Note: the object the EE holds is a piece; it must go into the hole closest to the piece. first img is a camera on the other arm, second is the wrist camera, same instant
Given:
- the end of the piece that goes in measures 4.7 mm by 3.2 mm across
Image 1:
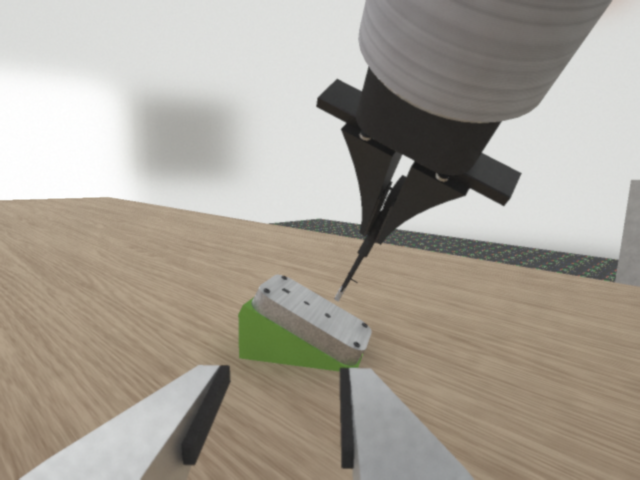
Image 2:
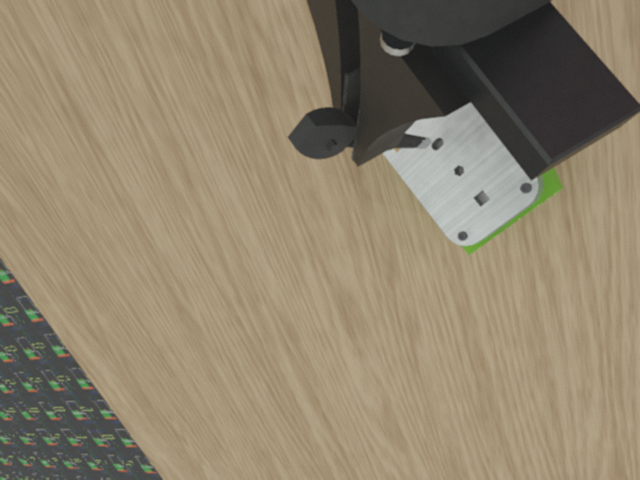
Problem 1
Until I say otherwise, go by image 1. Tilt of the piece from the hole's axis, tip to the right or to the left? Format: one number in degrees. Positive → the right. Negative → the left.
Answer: 0

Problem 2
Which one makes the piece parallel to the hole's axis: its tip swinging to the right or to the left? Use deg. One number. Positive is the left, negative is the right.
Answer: 0

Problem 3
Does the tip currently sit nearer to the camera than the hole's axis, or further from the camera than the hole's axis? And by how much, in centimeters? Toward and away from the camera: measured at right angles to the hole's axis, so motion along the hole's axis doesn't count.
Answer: 0.00 cm

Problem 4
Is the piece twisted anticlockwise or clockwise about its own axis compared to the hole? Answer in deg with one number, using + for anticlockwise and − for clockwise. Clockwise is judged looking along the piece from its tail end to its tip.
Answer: 0

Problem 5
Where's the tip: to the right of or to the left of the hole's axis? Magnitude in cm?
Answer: 0.00 cm

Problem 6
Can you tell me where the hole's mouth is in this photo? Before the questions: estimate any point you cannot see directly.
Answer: [327, 315]

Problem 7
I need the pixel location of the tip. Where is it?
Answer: [336, 299]

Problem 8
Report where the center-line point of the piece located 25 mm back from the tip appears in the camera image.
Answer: [357, 262]

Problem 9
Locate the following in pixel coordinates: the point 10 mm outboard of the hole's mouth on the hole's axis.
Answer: [335, 301]

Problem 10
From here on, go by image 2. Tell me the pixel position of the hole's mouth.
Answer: [437, 144]

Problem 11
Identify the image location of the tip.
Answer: [426, 143]

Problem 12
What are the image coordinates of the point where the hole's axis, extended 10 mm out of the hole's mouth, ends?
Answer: [427, 143]

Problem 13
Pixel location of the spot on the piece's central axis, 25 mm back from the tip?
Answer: [397, 140]

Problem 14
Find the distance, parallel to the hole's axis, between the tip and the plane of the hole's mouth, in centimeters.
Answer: 1.16 cm

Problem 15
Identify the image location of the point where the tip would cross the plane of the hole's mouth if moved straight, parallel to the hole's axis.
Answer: [437, 144]

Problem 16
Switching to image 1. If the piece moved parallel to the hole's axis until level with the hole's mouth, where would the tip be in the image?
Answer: [327, 315]

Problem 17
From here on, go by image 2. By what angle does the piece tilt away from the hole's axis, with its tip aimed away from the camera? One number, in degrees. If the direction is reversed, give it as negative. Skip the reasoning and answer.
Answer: 0
